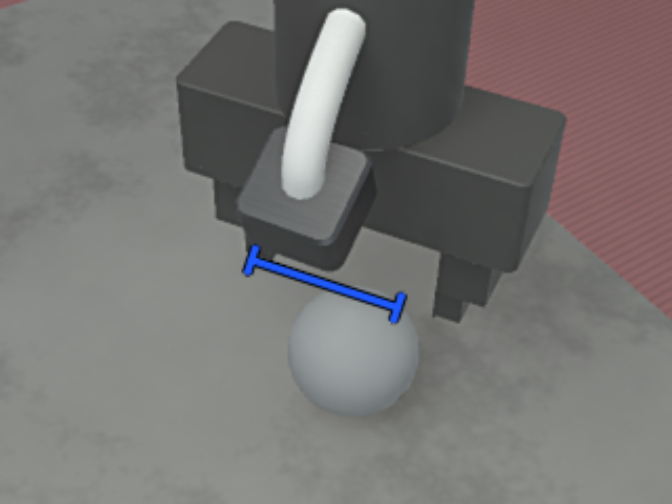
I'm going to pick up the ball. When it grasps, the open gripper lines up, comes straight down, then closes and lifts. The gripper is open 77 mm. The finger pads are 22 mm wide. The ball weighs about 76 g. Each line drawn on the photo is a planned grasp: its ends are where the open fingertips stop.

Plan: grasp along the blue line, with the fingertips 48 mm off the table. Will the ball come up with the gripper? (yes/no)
no
